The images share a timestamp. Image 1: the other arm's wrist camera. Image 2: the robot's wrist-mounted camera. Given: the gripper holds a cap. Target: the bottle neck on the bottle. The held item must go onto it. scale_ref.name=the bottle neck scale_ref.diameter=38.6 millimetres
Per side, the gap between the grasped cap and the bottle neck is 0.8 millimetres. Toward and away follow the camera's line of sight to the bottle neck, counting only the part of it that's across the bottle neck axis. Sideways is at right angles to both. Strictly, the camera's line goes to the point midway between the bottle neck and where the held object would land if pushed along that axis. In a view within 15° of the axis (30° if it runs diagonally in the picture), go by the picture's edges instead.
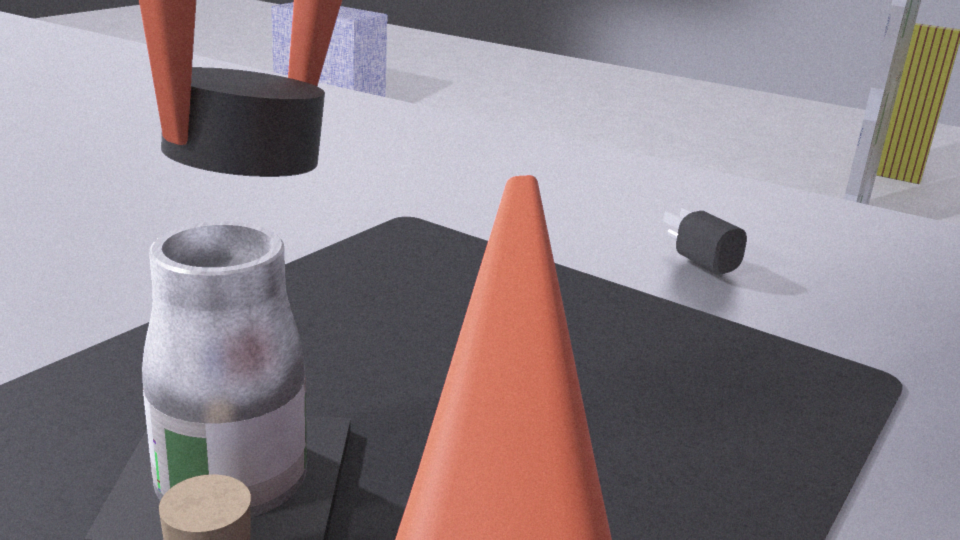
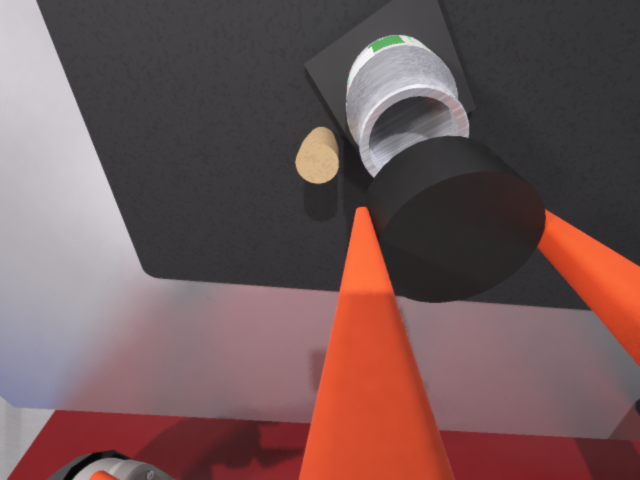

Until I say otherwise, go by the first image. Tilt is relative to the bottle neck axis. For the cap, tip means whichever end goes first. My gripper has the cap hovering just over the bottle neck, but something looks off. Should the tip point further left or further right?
Further right.
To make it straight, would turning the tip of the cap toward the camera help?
No
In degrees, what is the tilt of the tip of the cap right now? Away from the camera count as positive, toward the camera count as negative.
-4°
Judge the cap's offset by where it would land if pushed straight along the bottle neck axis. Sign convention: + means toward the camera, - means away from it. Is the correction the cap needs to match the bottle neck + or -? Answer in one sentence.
The correction is -.
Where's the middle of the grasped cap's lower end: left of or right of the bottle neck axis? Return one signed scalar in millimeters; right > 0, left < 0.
7.8
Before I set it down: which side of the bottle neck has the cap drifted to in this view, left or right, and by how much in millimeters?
Right, 7.8 millimeters
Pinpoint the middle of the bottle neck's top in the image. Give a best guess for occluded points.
(217, 245)
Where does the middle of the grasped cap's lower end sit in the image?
(241, 156)
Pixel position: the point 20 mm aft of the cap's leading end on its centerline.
(246, 85)
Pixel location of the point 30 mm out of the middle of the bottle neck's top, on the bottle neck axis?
(211, 148)
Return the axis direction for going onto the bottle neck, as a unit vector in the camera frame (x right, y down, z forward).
[-0.07, 0.91, 0.42]
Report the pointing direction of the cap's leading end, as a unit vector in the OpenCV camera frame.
[-0.16, 0.94, 0.32]
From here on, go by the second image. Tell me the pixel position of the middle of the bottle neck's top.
(413, 142)
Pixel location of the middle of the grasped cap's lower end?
(432, 203)
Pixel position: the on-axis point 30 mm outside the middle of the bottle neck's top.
(427, 181)
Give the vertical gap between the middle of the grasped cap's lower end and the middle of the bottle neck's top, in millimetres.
28.6 mm
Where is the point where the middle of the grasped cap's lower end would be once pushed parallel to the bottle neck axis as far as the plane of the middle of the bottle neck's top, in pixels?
(418, 164)
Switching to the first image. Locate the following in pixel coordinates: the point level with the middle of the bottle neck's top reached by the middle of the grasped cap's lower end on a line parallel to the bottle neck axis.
(245, 249)
